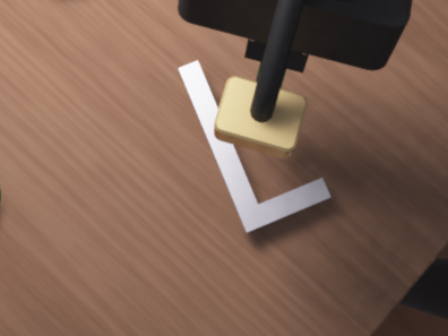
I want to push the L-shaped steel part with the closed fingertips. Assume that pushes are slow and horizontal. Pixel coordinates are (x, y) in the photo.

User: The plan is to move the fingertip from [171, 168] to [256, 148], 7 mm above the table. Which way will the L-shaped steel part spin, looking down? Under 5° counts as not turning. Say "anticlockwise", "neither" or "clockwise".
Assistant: clockwise
